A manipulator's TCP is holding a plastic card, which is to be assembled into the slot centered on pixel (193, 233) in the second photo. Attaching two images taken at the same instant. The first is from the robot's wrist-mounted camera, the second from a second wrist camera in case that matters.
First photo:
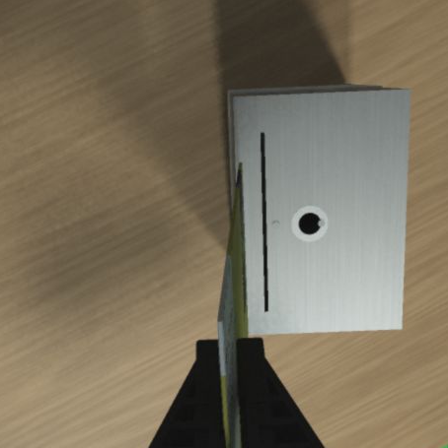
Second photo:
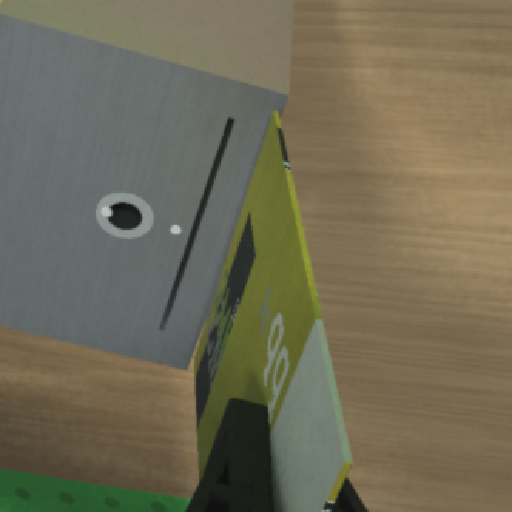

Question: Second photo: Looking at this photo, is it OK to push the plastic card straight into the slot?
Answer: No. Swing the plastic card's back end 5.9° left and 9.2° farther from the camera, pivoting on its tip. Shift the plastic card 7.5 mm left and 5.0 mm farther from the camera. Then guide it straight in.
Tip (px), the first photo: (244, 252)
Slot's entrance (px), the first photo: (264, 225)
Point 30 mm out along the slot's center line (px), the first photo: (272, 250)
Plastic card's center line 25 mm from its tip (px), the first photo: (240, 292)
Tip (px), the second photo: (232, 243)
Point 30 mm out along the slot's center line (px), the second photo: (177, 346)
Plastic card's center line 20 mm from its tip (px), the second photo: (239, 306)
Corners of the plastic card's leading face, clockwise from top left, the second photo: (270, 117), (275, 118), (200, 353), (195, 352)
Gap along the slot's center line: 7.4 mm
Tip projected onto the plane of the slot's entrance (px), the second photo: (235, 218)
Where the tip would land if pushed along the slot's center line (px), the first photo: (243, 246)
